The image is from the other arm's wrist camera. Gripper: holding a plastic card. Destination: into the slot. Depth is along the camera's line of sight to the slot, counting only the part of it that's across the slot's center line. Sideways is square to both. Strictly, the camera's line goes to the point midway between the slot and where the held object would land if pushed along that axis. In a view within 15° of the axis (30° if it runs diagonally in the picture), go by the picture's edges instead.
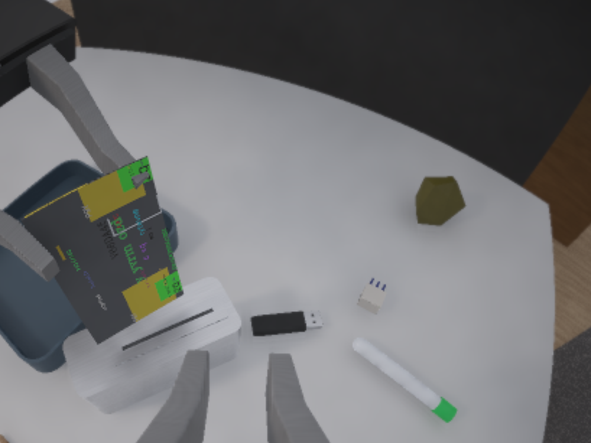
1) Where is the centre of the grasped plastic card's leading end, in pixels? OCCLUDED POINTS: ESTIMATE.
(140, 318)

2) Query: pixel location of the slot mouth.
(167, 329)

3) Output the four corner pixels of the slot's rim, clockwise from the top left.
(121, 347), (211, 308), (213, 311), (122, 350)

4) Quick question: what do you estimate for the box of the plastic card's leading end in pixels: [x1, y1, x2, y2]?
[99, 294, 182, 343]

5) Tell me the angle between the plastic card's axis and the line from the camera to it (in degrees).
40.0

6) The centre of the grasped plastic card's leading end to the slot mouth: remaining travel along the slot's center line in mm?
11.3 mm

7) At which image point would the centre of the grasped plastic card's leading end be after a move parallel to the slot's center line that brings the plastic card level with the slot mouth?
(145, 327)

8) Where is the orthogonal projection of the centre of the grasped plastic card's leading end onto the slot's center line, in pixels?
(164, 320)

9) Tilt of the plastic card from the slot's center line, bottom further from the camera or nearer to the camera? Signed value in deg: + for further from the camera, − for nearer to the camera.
-10.6

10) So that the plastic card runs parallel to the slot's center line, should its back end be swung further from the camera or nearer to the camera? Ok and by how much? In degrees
10.6° nearer

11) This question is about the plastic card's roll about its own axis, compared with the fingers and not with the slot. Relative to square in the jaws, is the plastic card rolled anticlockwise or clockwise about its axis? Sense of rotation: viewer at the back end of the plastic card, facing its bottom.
clockwise

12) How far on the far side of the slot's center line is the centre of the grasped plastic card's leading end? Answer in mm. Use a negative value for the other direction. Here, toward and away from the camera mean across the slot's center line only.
6.0

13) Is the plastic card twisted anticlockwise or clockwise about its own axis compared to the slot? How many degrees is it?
8.6° anticlockwise

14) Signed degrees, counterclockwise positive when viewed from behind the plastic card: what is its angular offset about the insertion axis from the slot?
+8.6
